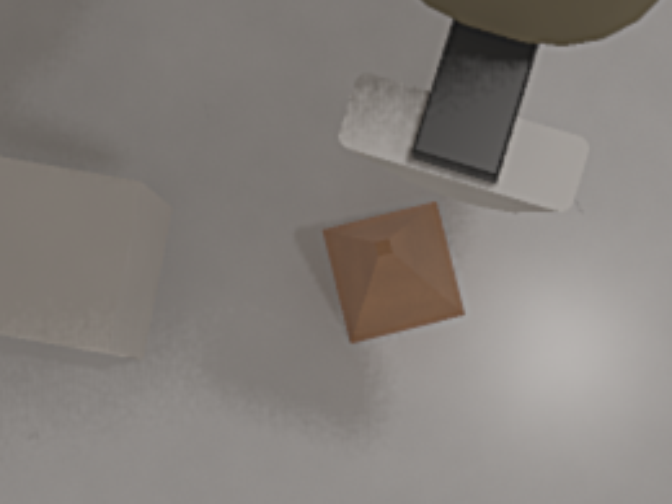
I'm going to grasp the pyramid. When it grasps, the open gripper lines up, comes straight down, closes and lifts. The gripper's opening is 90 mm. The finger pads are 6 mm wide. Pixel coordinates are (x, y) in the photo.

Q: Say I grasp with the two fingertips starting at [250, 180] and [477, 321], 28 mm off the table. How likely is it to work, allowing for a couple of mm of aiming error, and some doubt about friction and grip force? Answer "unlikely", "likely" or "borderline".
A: borderline
